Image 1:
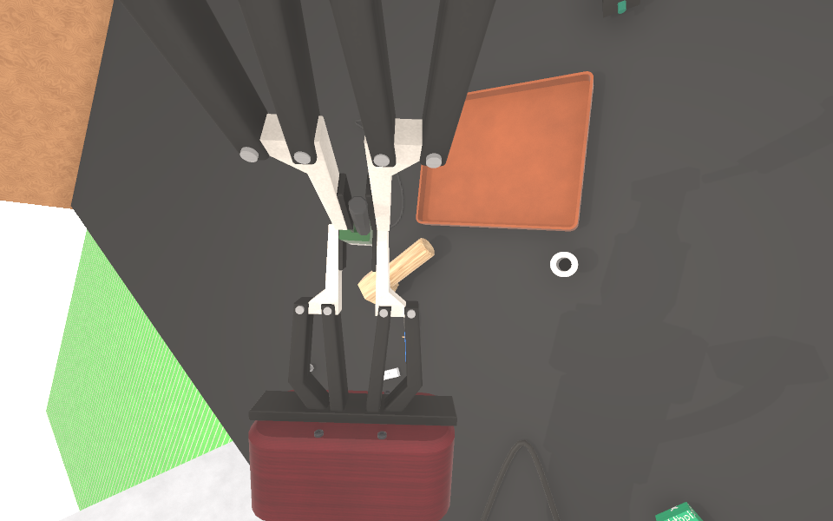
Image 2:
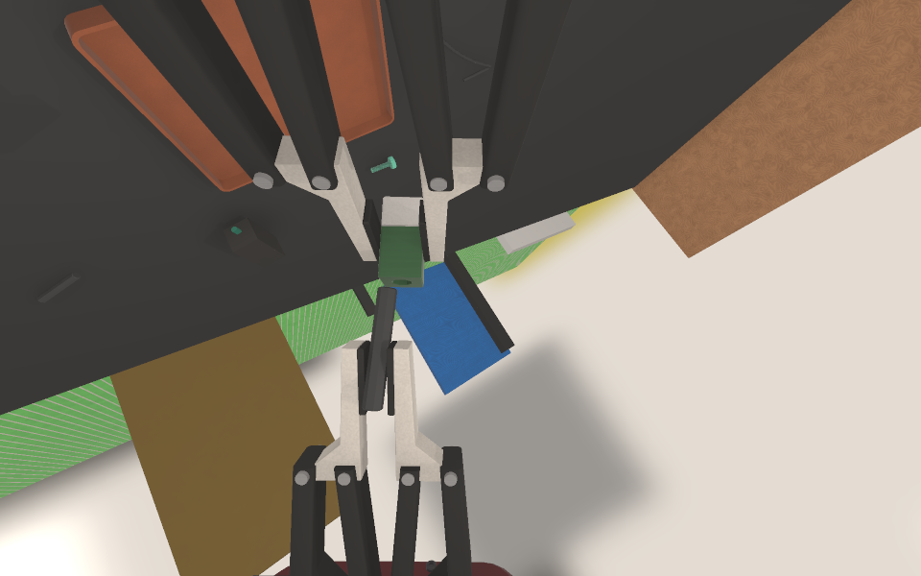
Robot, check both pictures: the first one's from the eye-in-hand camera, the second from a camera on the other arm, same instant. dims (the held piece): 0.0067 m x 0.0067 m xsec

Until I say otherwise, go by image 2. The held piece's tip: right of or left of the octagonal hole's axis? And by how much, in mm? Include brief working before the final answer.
Tip at [387, 288], octagonal hole at [401, 282]
Gap along the axis ≈ 2.7 mm
Pushed straight in, it lands at [388, 280]
Its miss has a component of 13.8 px left
Scale that way ≈ 2.73 px/mm
Offset = 13.8 / 2.73 = 5.1 mm
So: 5.1 mm left

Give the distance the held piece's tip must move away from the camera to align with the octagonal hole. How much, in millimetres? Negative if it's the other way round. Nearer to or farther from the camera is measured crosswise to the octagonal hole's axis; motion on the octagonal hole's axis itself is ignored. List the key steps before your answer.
Image 2: tip at [387, 288], octagonal hole at [401, 282]
Image 1: tip at [363, 228], octagonal hole at [355, 225]
Let g be the gap along the axis, d the offset away from image 2's camera, and s the offset to the right in image 2
s ≈ -5.1 mm
In image 2 it looks 2.3 mm out along the axis: 0.97 g + 0.26 d + 0.01 s = 2.3
In image 1 it looks -1.4 mm across the axis (down is positive): -0.88 d + 0.48 s = -1.4
Solving: g = 2.7 mm, d = -1.2 mm
So: 1.2

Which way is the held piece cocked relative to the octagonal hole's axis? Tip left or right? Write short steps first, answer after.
Tip at [387, 288]
30 mm back along its center line: [377, 371]
If it were straight, that would be at [383, 372]
The difference has a component of 6.1 px left
At about 2.92 px/mm, that's 6.1 / 2.92 = 2.1 mm
Its back end leans asin(2.1 / 30) = 4° that way, so its tip points right
So: Right

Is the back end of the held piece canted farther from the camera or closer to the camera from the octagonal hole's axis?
Farther
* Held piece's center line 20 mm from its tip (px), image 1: [361, 219]
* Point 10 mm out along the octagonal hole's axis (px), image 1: [351, 222]
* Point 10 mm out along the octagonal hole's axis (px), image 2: [400, 308]
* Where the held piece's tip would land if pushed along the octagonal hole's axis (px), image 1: [364, 229]

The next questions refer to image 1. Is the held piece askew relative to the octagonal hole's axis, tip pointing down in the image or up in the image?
Down

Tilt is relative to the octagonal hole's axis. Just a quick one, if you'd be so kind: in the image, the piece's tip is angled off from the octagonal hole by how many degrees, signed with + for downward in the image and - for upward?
+4°
